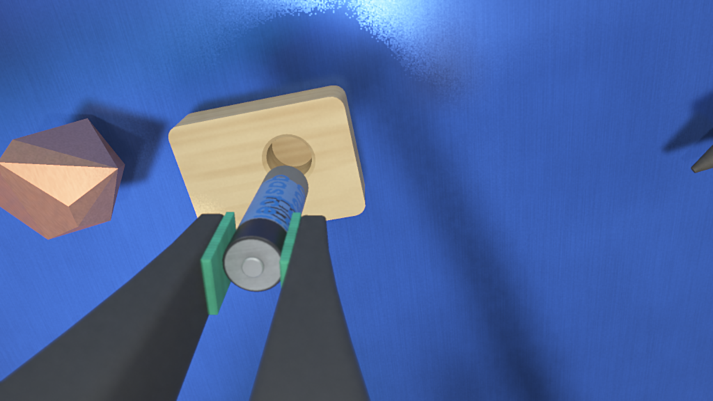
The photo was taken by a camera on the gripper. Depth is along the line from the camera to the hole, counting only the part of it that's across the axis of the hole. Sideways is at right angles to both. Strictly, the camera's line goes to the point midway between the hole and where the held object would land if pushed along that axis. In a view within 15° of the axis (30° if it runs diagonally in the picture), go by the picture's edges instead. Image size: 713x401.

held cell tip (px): (286, 186)
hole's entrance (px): (288, 159)
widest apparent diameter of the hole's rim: 46 px
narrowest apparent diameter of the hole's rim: 42 px
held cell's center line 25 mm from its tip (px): (272, 219)
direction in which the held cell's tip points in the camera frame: [0.02, -0.37, 0.93]
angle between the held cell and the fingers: 4°
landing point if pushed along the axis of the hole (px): (290, 174)
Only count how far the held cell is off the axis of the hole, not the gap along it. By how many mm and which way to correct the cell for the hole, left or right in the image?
2 mm left
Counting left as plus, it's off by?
-2 mm
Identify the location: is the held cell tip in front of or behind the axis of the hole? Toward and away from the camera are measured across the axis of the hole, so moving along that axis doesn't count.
behind
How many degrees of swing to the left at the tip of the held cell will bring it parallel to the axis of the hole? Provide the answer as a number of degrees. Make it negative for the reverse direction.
2
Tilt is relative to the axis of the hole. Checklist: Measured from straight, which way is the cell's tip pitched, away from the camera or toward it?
The tip is pitched 3° away from the camera.
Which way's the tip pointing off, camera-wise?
Away from the camera.
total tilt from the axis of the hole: 4°
